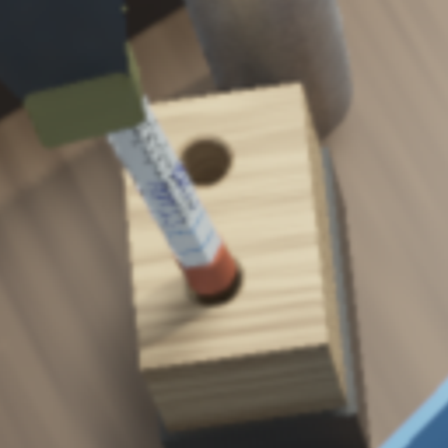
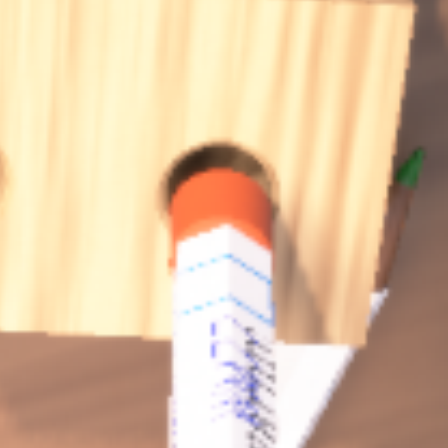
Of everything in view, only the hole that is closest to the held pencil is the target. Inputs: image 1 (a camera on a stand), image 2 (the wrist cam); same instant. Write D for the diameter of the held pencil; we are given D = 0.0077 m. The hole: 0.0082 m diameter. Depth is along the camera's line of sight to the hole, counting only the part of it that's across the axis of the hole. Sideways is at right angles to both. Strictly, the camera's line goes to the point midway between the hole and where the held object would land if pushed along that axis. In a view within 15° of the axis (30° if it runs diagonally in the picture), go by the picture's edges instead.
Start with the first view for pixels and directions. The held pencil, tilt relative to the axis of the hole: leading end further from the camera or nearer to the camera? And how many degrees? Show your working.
If it were straight, the held pencil would be seen about 28° from end-on
It's seen about 34° from end-on
Its tail end leans 34 - 28 = 6° further from the camera, so its leading end points nearer to the camera
Final answer: nearer, 6 deg
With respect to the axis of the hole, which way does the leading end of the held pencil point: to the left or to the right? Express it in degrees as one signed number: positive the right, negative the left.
5
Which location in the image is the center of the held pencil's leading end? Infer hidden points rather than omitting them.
(212,274)
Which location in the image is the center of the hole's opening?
(214,280)
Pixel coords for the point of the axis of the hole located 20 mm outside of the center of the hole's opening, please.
(191,219)
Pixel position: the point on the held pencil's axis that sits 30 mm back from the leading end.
(155,170)
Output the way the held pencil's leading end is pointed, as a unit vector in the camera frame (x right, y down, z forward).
[0.16, 0.46, 0.87]
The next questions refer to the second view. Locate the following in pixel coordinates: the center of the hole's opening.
(219,198)
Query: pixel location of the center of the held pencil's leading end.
(220,208)
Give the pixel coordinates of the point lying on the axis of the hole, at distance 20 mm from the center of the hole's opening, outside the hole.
(245,322)
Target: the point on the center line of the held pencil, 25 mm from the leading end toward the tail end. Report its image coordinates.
(222,400)
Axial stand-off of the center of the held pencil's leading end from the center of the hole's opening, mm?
1.8 mm
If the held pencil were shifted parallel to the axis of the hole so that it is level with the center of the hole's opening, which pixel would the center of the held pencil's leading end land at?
(218,198)
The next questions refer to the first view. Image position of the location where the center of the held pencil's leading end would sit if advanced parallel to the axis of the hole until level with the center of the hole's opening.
(214,280)
